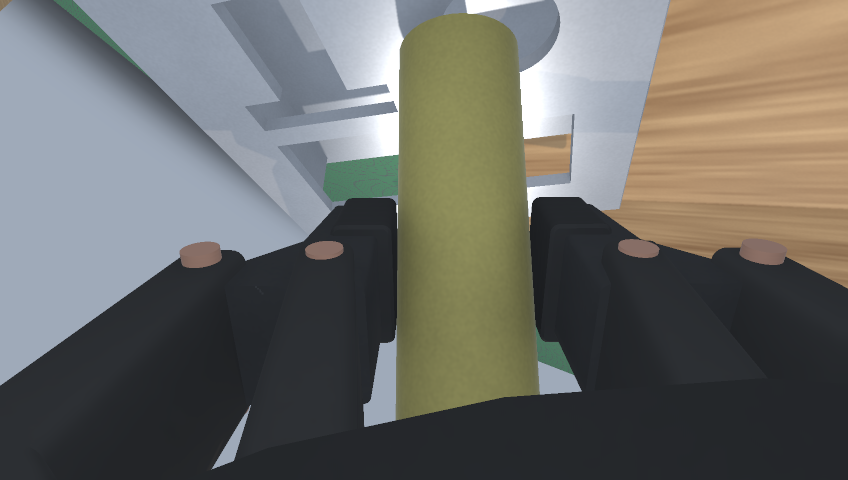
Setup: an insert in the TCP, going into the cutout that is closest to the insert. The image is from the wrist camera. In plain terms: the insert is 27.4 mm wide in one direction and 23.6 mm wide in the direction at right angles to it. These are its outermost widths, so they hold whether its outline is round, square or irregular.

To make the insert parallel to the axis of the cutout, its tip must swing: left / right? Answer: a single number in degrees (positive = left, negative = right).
0
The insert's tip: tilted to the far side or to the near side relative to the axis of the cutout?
near side
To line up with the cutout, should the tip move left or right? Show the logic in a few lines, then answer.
Tip at x=458, y=55, cutout at x=498, y=33
Gap along the axis ≈ 4.3 mm
Pushed straight in, it lands at x=458, y=39
Its miss has a component of 40.6 px left
Scale that way ≈ 4.98 px/mm
Offset = 40.6 / 4.98 = 8.2 mm
=> right
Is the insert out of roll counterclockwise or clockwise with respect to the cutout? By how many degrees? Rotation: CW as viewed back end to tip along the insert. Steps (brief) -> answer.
Across its tip, its midline runs from x=399, y=55 to x=516, y=54
Matched to the cutout, that would run from x=402, y=63 to x=517, y=45
So it's rolled about 13° clockwise
=> clockwise, 13°
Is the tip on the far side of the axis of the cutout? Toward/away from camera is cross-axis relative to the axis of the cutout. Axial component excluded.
yes
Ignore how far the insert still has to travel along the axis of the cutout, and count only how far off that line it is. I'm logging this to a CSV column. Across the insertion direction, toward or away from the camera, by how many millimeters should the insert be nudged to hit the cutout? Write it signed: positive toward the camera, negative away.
0.8
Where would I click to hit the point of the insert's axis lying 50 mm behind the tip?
x=464, y=304
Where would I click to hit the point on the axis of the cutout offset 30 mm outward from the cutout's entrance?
x=505, y=155
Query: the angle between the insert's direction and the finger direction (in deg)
53°
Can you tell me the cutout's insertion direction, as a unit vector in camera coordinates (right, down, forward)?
[0.03, -0.90, 0.44]
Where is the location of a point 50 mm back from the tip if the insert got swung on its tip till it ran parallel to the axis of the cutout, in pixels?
x=458, y=289
